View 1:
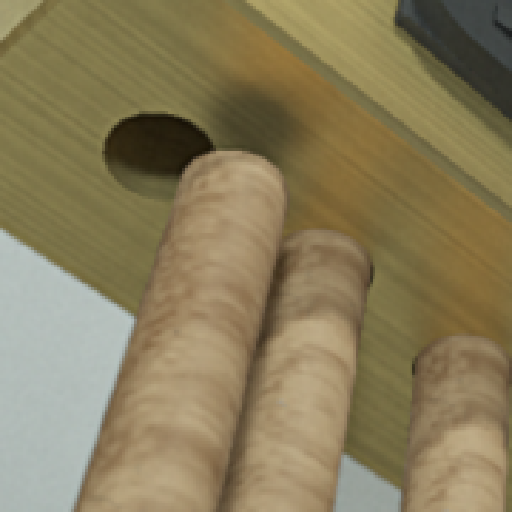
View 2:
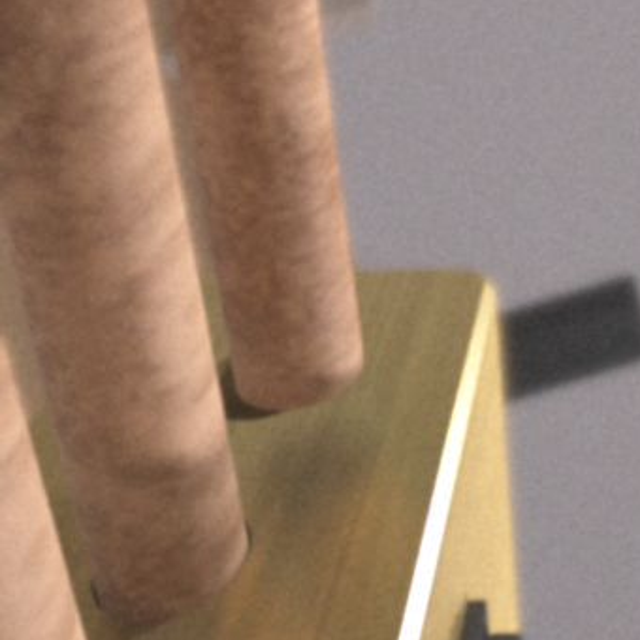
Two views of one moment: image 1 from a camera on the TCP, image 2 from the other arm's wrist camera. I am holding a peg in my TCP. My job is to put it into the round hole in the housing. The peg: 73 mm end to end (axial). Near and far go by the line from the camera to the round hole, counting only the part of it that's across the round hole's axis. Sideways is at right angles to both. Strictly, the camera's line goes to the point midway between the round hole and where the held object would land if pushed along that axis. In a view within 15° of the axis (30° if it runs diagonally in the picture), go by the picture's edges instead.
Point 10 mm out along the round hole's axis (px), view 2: (244, 270)
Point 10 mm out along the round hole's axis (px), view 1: (133, 236)
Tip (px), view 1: (234, 193)
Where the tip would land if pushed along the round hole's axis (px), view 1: (244, 157)
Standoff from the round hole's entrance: 0.5 cm
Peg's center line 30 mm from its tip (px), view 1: (152, 485)

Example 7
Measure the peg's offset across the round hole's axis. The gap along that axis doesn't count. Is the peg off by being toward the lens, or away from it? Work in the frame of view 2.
Toward the lens, 6 mm.

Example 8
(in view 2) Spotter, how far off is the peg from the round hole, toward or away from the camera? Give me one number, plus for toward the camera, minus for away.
+6 mm
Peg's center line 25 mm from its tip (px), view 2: (250, 48)
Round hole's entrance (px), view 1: (160, 157)
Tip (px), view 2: (300, 368)
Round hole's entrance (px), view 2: (262, 379)

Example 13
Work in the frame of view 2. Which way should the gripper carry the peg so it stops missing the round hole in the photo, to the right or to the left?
It should carry it to the left.

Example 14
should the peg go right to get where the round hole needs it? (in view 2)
no
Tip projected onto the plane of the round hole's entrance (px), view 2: (308, 421)
